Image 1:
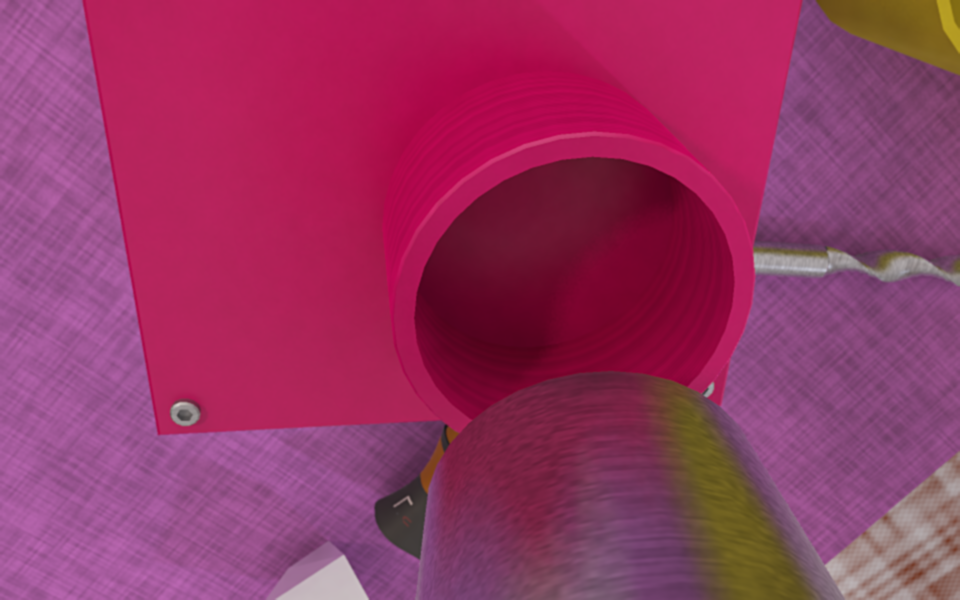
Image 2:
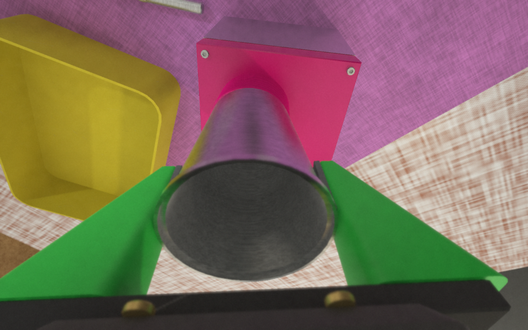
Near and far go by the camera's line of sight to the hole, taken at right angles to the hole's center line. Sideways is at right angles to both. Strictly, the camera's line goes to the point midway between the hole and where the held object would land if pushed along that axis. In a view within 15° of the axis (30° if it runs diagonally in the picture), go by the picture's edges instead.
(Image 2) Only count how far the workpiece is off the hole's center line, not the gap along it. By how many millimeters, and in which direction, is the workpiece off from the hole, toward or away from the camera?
13.7 mm toward the camera

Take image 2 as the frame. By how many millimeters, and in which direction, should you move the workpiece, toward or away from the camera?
13.7 mm away from the camera

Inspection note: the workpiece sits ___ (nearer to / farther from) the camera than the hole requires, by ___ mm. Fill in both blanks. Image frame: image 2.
Nearer to, 13.7 mm

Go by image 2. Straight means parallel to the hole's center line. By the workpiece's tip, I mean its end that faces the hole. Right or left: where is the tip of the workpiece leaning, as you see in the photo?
left
